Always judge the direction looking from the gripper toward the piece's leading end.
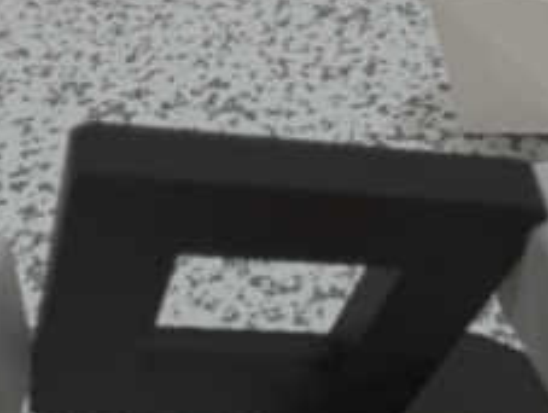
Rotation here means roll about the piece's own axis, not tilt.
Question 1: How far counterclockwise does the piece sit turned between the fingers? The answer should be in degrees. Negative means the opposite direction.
-18
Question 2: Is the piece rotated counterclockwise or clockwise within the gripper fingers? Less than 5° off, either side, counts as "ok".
Clockwise
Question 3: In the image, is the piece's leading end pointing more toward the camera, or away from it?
Away
